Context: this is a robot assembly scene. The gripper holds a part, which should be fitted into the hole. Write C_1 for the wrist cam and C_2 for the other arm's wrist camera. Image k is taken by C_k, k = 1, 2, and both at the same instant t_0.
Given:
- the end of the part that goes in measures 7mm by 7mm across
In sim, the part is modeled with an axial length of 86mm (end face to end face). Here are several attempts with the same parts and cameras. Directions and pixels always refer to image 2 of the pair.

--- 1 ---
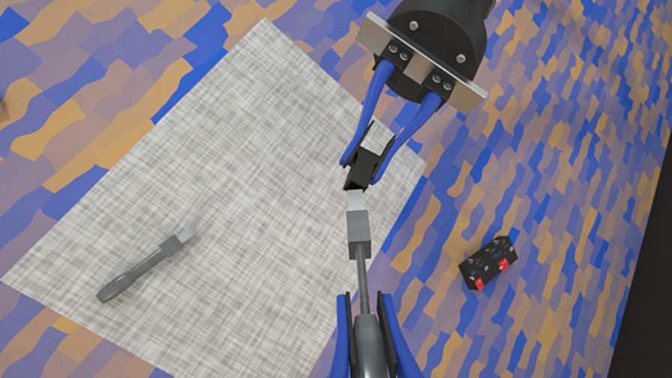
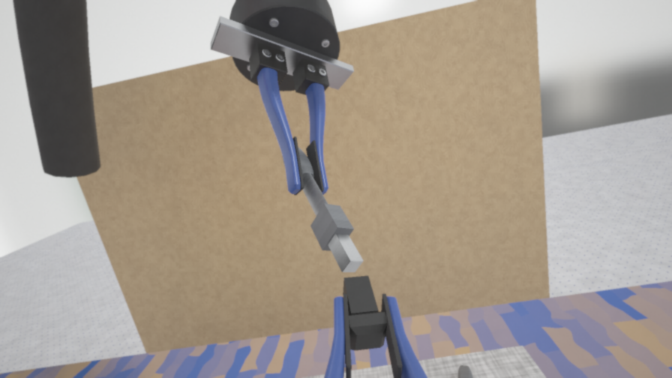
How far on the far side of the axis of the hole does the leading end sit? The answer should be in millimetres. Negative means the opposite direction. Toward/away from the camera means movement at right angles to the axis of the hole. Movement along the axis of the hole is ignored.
-3.5
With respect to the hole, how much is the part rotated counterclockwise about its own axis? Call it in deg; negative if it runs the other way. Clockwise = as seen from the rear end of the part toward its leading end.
27
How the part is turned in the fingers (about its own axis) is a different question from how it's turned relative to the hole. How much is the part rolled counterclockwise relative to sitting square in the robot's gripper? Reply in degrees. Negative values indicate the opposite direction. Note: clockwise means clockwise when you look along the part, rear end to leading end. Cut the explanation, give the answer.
4
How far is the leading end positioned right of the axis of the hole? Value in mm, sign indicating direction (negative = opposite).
0.7
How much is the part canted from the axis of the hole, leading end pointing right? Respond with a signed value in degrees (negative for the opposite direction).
13
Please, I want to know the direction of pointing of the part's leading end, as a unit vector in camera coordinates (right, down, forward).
[0.39, 0.63, -0.67]

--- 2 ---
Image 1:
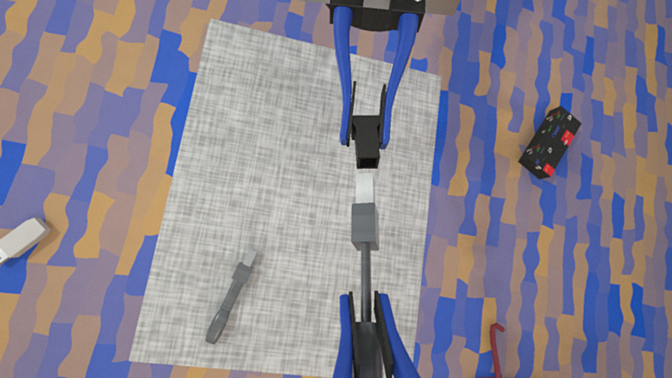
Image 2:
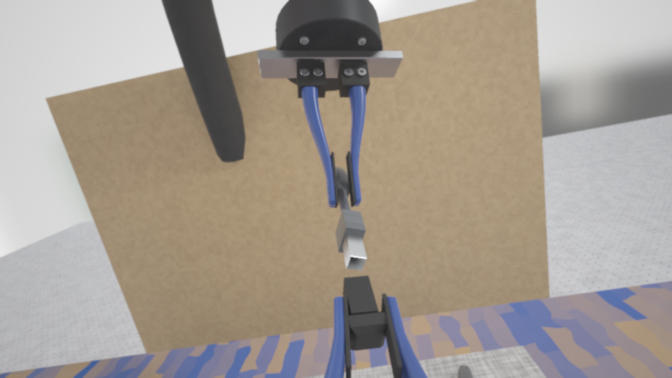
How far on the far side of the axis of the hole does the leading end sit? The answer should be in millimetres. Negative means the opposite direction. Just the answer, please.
-2.2
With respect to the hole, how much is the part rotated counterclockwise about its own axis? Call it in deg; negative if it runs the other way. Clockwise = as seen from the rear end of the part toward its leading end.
13
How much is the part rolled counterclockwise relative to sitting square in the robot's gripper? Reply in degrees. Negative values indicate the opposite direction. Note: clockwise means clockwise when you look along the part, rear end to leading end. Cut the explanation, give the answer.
13
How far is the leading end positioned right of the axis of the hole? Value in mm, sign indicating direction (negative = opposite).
2.5
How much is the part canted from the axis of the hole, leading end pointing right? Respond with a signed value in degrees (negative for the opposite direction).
-2
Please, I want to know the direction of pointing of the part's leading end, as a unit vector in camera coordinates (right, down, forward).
[0.09, 0.47, -0.88]

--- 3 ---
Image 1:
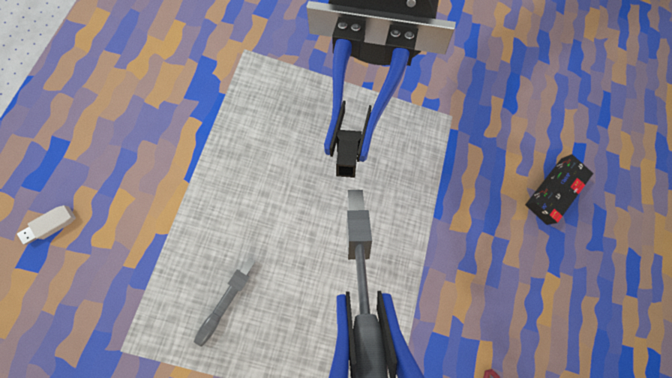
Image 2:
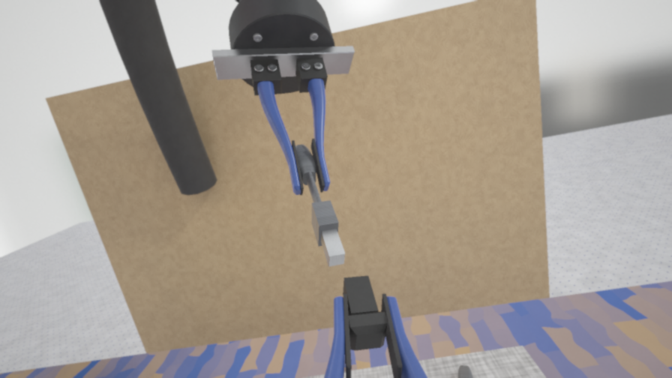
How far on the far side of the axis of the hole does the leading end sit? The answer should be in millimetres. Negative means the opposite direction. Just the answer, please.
-1.3
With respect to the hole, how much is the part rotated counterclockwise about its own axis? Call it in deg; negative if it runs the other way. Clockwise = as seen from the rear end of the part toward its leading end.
0
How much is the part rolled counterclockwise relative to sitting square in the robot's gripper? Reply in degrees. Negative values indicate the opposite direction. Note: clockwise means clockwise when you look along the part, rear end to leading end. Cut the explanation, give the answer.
0
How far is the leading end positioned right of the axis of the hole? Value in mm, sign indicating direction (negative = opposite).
-5.3
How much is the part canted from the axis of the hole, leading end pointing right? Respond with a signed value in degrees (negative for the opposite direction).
6
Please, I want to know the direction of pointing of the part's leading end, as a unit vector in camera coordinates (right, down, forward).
[0.26, 0.63, -0.73]

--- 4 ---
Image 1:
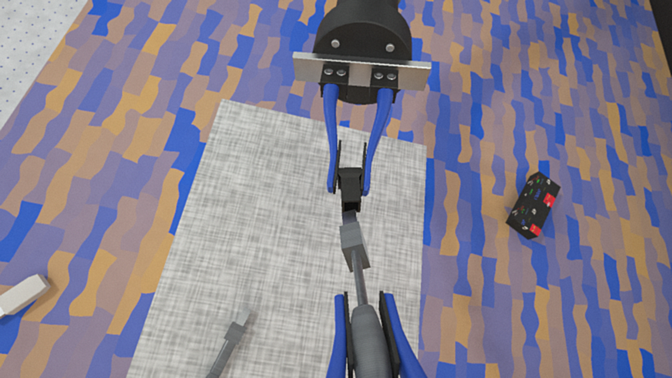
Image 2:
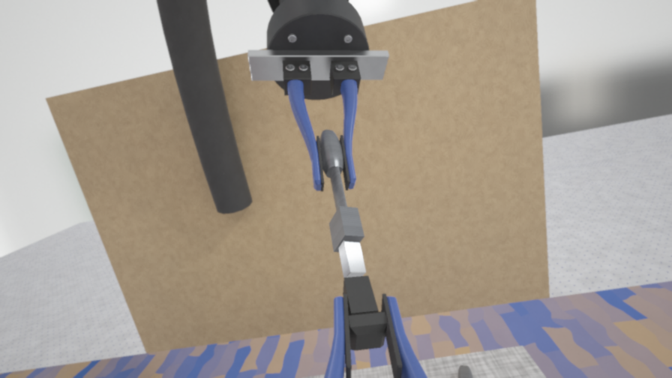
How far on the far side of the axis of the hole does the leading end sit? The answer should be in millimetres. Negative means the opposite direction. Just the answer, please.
1.1
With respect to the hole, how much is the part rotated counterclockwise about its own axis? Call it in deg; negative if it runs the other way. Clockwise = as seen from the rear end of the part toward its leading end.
16
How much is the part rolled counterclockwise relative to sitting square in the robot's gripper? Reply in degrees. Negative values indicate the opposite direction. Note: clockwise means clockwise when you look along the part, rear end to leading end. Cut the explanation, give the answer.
16
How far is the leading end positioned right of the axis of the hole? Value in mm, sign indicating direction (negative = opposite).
0.7
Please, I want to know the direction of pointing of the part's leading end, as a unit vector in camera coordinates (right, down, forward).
[0.15, 0.77, -0.62]
